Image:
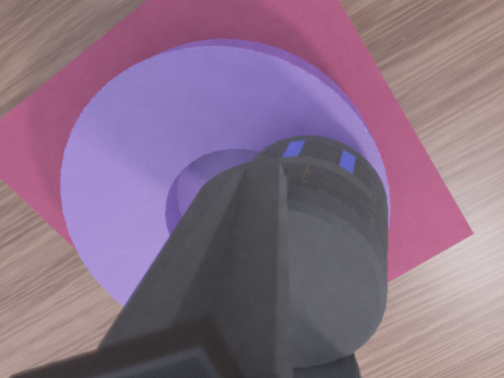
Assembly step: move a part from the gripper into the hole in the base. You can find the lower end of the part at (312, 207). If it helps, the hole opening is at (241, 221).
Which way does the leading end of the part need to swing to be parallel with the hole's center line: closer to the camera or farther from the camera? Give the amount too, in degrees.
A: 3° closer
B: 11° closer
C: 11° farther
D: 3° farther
D
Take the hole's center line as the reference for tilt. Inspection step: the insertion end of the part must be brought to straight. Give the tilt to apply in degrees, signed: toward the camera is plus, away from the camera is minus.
-3°
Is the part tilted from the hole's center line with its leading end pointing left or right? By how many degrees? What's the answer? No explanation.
8° right
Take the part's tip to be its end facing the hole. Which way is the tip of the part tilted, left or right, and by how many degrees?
Right, 8 degrees
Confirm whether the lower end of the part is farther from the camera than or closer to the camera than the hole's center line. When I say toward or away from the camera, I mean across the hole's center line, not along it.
Closer
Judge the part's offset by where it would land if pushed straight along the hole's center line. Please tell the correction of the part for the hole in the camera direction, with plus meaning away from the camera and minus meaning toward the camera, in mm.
+12.4 mm
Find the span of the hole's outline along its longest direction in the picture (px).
153
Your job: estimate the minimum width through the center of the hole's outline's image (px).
135
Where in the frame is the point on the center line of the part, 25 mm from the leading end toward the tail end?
(302, 237)
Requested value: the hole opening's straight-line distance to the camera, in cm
20.3 cm
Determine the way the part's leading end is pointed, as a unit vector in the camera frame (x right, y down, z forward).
[0.11, -0.49, 0.87]
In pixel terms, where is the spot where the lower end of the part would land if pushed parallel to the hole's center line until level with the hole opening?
(312, 202)
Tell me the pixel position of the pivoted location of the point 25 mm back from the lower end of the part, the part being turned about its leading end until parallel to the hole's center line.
(313, 235)
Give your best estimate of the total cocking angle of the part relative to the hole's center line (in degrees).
9
